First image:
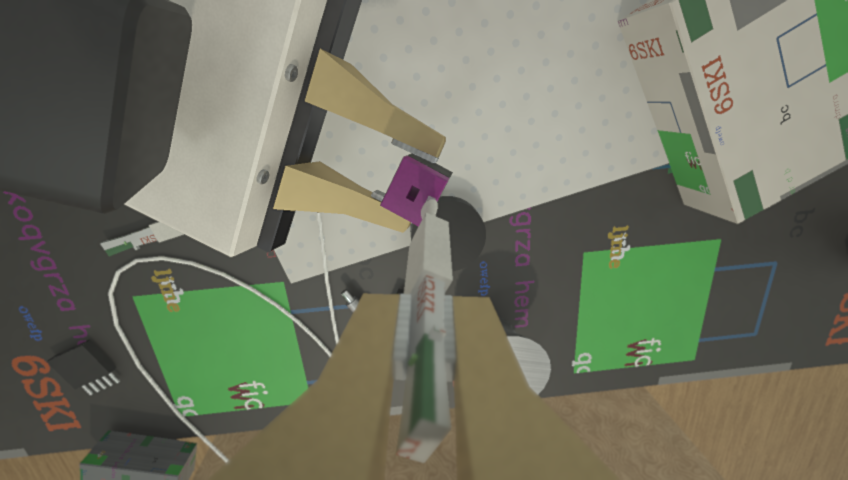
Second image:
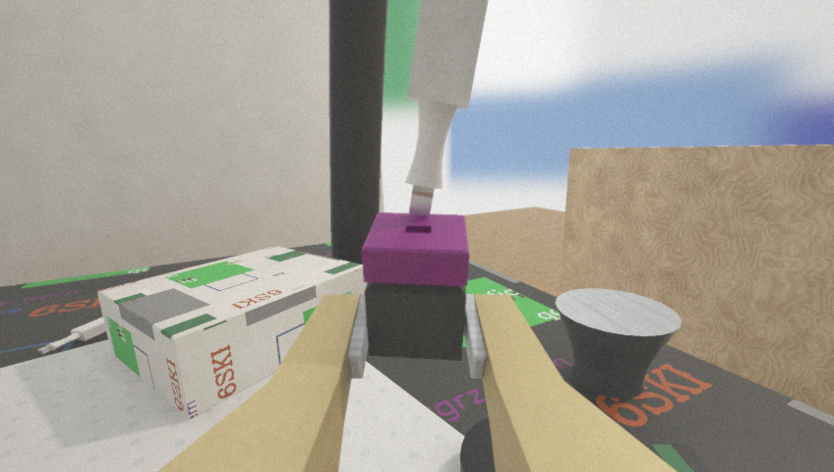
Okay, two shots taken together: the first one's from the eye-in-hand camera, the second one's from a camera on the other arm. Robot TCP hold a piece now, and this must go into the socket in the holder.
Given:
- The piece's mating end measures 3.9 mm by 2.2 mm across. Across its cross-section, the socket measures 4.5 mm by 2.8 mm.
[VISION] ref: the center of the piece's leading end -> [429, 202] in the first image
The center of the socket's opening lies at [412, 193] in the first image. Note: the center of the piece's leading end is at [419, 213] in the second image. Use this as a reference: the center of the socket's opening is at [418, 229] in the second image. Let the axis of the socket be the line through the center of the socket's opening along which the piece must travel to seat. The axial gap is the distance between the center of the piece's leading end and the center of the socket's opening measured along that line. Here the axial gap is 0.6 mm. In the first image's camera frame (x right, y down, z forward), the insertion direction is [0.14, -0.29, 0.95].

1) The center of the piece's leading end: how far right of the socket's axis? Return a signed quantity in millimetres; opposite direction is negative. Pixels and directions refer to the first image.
5.1
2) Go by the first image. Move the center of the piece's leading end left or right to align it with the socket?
Left
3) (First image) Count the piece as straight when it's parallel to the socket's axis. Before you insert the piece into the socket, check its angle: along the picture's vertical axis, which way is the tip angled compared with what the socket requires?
Up
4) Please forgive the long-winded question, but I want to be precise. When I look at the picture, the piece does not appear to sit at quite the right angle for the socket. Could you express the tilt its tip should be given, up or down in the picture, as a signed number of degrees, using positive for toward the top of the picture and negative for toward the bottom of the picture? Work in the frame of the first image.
-13°
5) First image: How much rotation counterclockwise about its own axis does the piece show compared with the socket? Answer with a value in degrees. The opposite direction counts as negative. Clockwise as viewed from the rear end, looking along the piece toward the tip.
2
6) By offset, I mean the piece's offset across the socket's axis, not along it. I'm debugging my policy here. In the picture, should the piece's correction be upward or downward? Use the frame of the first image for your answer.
Upward
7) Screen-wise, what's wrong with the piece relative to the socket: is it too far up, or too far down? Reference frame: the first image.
It's too far down on the screen.
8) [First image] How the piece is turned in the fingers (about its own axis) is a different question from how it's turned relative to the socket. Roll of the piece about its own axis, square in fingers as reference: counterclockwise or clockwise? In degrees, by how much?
Clockwise, 23°
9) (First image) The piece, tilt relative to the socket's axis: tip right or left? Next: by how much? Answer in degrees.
Left, 7°
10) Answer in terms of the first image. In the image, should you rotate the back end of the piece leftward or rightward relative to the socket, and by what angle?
Leftward, 7°
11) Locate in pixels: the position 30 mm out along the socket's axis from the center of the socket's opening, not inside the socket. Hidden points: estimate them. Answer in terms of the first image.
[390, 216]
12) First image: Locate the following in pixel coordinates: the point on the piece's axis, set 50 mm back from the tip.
[426, 312]
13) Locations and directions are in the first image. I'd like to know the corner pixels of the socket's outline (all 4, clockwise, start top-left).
[412, 185], [420, 189], [413, 202], [405, 197]
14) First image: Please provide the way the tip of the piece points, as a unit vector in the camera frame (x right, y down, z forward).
[0.02, -0.49, 0.87]
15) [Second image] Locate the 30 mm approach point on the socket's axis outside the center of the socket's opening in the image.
[419, 29]
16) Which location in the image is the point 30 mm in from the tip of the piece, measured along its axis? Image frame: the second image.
[448, 37]
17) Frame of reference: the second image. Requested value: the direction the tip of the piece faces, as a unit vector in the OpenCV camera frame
[-0.16, 0.95, 0.25]
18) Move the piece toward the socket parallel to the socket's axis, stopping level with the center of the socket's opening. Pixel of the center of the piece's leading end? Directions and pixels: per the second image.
[419, 216]
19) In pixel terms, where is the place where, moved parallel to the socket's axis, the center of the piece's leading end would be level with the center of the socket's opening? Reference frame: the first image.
[429, 202]
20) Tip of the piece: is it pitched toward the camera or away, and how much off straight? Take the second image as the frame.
Toward, 11°
